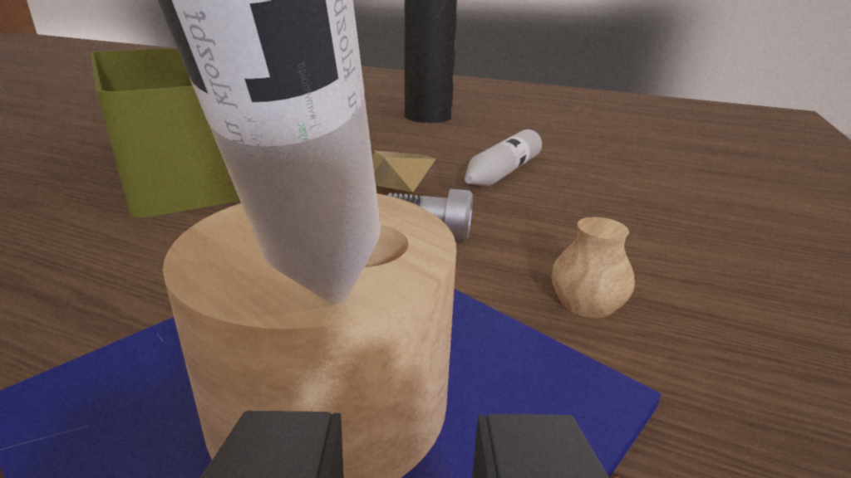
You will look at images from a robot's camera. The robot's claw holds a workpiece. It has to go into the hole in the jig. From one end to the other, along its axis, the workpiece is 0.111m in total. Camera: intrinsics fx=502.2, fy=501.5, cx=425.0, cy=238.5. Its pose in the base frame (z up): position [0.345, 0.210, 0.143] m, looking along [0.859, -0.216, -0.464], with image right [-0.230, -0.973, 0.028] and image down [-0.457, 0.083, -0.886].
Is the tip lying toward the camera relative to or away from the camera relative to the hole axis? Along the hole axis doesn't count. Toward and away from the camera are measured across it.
toward
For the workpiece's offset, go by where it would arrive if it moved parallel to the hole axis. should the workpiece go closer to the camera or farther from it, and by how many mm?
farther from the camera, 30 mm
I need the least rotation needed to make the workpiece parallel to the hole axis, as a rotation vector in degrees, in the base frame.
[7, 20, 0]
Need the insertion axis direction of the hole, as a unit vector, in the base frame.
[0.00, 0.00, -1.00]
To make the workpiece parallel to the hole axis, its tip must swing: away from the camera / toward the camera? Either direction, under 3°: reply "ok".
toward
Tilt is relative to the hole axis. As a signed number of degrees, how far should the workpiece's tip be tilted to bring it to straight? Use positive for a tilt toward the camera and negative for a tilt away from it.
+20°
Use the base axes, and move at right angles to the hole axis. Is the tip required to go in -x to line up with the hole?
no
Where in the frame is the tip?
[336, 293]
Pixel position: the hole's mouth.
[362, 243]
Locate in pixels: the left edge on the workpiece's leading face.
[323, 295]
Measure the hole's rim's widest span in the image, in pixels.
93 px
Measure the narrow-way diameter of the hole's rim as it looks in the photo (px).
44 px
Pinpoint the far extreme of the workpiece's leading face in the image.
[336, 283]
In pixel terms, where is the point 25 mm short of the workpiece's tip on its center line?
[318, 224]
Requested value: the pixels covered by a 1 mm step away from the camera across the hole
1.6
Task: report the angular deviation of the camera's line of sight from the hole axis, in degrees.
62°
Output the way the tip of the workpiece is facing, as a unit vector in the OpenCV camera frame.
[0.02, 0.66, 0.75]
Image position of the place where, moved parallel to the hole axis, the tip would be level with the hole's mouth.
[337, 300]
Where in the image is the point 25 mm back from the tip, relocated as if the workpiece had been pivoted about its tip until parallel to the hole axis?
[330, 200]
